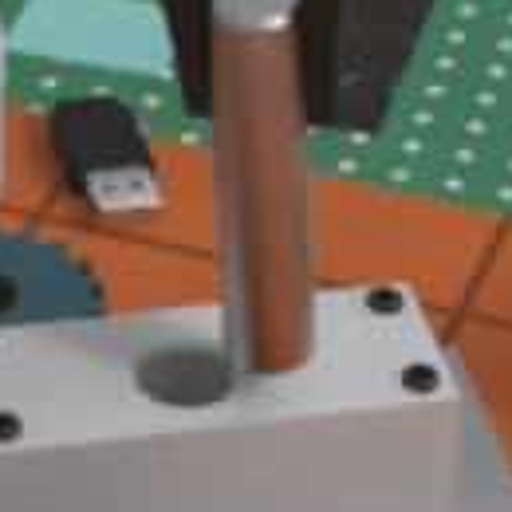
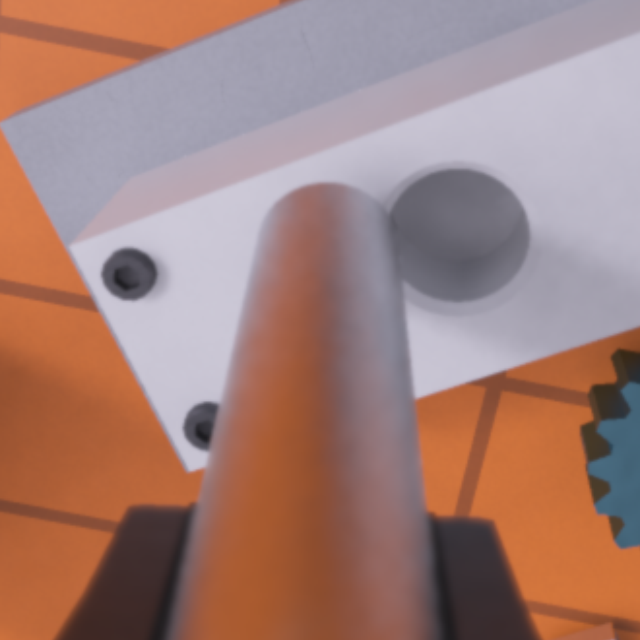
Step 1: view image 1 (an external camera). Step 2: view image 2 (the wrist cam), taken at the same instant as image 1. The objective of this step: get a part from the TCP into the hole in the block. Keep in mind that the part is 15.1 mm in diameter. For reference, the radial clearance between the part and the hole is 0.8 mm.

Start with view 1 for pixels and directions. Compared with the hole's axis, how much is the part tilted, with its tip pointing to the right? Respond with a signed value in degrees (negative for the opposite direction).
5
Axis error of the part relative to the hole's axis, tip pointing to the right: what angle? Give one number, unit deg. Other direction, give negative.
5
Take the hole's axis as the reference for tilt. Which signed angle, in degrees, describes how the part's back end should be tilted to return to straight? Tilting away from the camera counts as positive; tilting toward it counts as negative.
-2°
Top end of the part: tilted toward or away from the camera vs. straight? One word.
away
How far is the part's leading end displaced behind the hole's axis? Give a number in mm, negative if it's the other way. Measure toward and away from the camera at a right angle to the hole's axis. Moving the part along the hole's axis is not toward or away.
-4
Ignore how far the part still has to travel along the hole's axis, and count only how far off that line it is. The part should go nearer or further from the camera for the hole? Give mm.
Further, 4 mm.
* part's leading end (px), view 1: (270, 352)
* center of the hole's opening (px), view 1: (185, 371)
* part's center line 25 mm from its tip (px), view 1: (264, 223)
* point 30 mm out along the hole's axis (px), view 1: (192, 221)
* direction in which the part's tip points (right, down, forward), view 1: [0.04, 0.85, 0.52]
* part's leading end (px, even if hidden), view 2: (327, 244)
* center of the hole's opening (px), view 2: (457, 241)
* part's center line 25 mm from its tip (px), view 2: (321, 364)
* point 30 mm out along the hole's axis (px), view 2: (461, 372)
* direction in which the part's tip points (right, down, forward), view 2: [-0.03, -0.36, 0.93]
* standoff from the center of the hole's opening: 8 mm
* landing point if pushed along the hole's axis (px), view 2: (335, 218)
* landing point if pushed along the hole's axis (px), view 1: (268, 390)
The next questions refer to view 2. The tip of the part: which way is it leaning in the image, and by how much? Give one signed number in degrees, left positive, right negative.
5°
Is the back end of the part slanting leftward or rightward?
It slants rightward.
